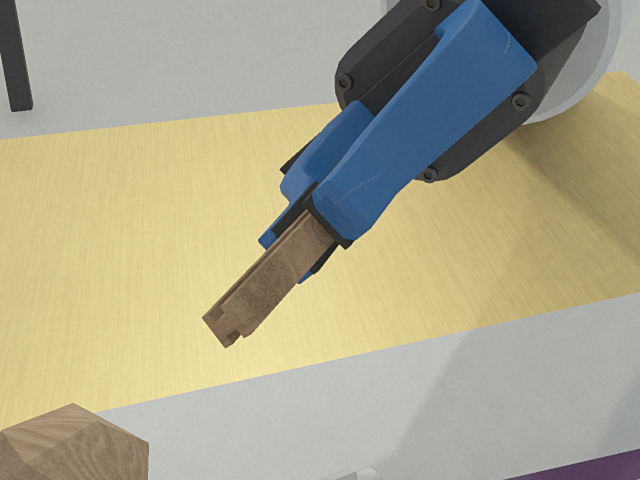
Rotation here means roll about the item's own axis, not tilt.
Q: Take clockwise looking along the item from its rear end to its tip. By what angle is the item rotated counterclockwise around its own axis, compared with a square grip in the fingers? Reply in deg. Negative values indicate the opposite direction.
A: +7
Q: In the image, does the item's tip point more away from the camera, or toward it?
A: toward
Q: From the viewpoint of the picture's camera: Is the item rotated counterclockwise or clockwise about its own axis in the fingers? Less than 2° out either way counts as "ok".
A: clockwise
